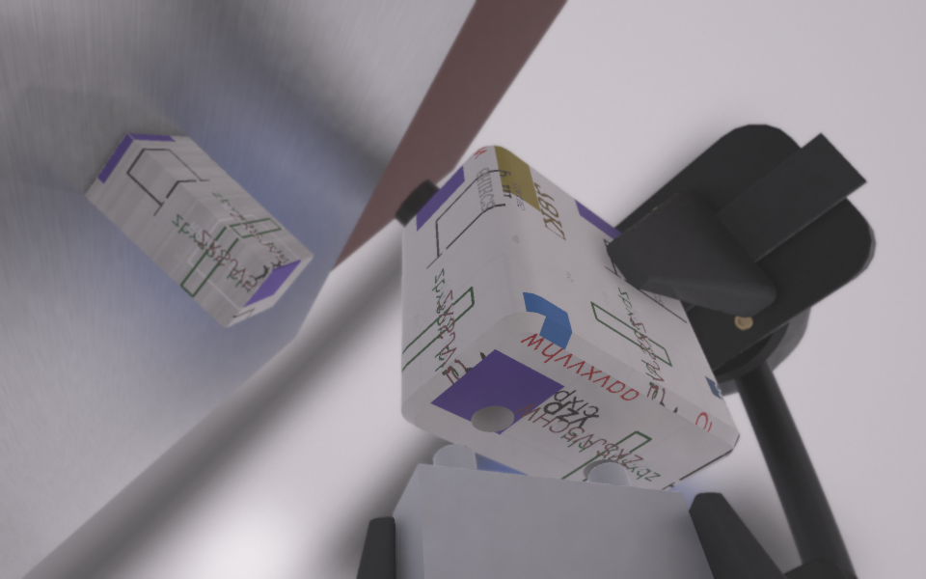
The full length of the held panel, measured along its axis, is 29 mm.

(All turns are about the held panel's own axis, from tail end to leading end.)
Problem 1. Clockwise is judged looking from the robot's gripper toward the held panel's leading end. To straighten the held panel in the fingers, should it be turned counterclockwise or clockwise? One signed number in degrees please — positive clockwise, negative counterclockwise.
-19

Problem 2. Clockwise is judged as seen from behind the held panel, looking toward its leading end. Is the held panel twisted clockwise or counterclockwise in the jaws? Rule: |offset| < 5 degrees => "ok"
clockwise

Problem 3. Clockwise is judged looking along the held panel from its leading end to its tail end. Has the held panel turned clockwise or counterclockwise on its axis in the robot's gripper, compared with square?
counterclockwise

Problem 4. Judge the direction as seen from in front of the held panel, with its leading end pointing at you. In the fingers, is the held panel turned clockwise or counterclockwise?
counterclockwise
